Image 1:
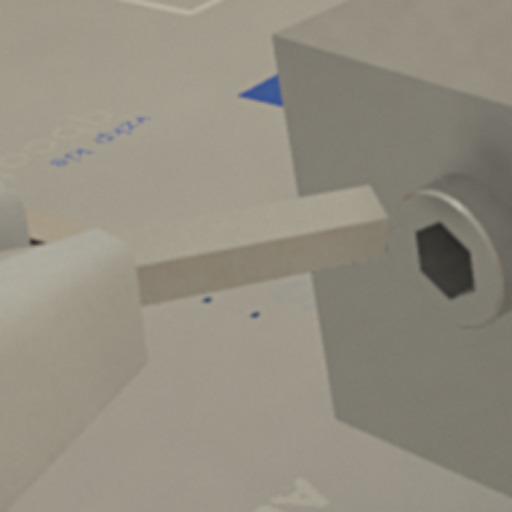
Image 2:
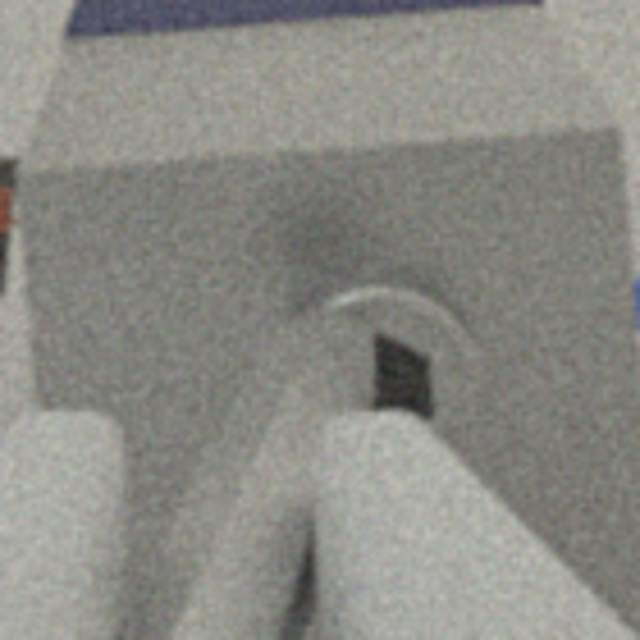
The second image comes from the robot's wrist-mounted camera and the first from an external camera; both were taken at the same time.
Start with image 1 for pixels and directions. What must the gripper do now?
Swing the grasped object's rear end 14.9 degrees down in the image, pivoting on its leading end. Roll it 4.7 degrees counterclockwise, as seen from its rear end. Move the grasped object 7.7 mm down in the image. Then slide it straight in.
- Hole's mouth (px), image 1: (445, 261)
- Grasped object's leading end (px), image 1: (370, 222)
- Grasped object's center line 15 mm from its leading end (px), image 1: (250, 246)
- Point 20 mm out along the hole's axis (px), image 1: (310, 338)
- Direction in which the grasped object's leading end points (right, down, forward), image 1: [0.75, -0.17, 0.64]
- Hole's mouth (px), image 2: (382, 389)
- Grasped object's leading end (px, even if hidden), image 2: (326, 357)
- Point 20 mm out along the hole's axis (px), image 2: (406, 540)
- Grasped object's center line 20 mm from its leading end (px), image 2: (289, 450)
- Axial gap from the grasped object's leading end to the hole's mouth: 5.9 mm
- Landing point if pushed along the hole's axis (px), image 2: (322, 321)
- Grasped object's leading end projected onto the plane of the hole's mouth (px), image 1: (409, 201)

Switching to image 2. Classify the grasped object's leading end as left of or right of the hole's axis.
Left

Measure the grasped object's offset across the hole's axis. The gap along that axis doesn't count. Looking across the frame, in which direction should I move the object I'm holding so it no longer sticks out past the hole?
To the right.
